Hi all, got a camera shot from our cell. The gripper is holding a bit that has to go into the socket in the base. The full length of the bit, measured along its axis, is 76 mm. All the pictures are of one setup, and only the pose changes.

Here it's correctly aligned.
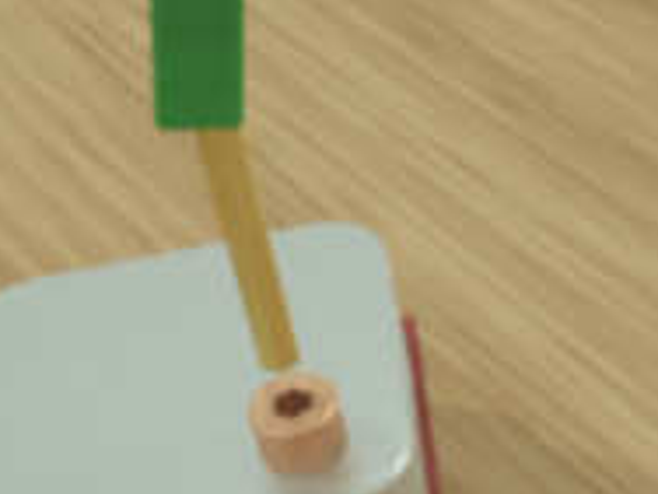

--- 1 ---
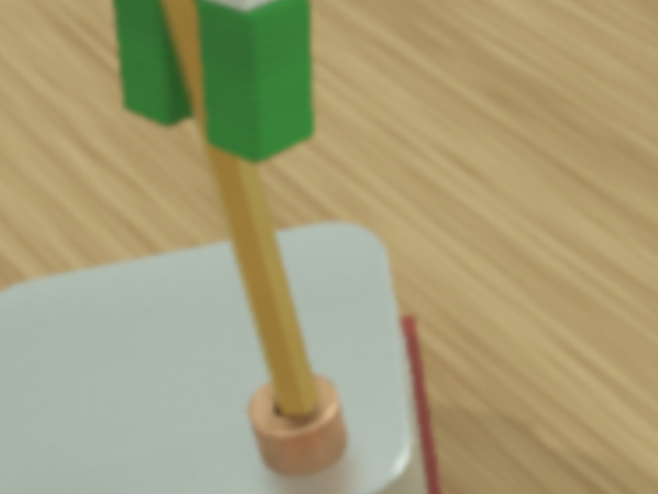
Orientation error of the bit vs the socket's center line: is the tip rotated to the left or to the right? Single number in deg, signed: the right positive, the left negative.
0
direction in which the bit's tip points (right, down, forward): [0.27, 0.74, 0.61]

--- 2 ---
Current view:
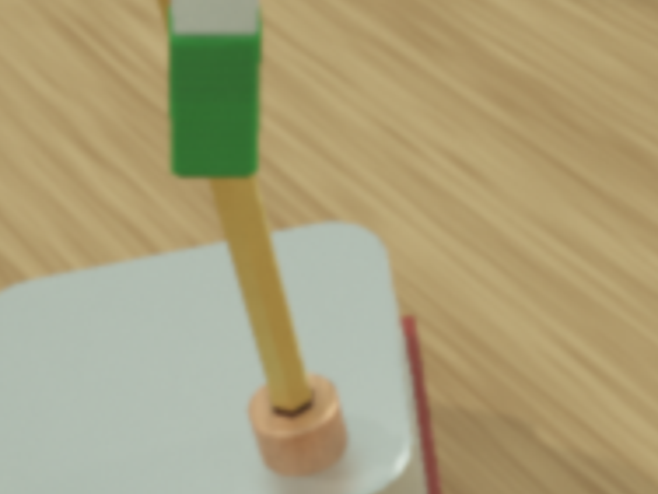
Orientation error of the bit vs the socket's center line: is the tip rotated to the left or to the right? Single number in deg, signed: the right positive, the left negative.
0
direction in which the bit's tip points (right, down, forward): [0.27, 0.73, 0.63]

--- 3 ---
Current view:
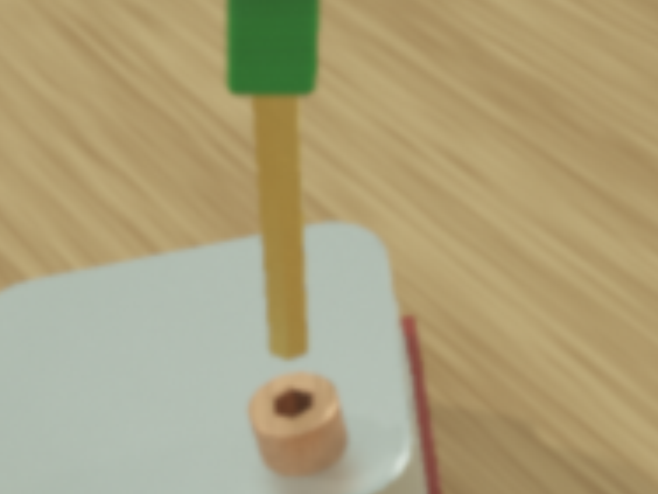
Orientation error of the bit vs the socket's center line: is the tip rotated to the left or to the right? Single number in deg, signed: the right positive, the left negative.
-9
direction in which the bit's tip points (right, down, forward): [0.11, 0.77, 0.62]

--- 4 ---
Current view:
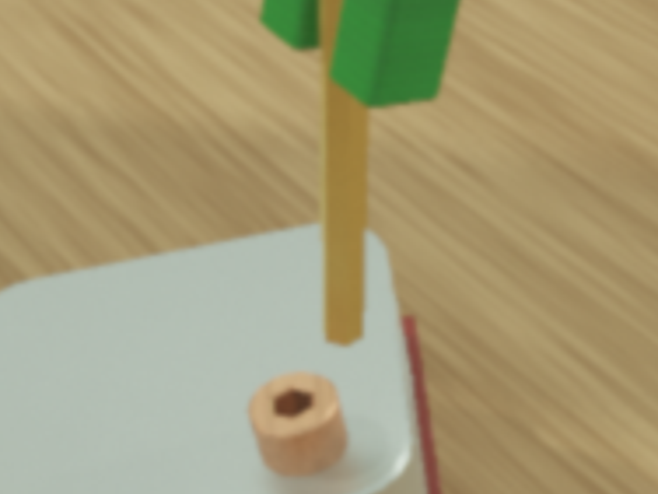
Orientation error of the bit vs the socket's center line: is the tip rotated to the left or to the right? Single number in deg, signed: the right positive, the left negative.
-10
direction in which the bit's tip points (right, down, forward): [0.10, 0.69, 0.72]

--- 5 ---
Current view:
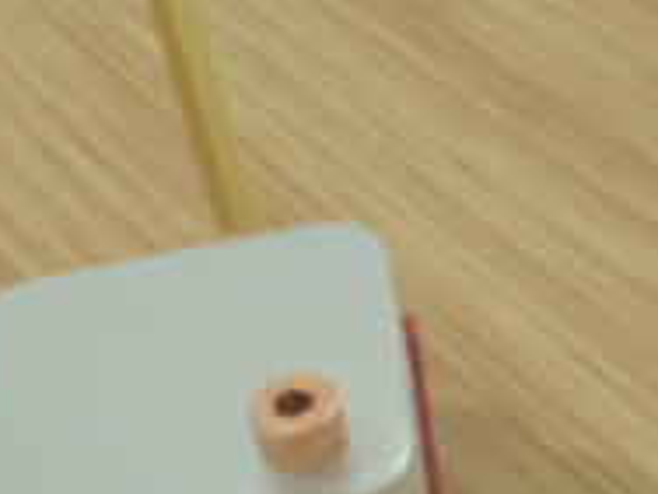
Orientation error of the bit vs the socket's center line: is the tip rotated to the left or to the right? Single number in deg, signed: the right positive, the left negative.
1
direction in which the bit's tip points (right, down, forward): [0.30, 0.80, 0.52]
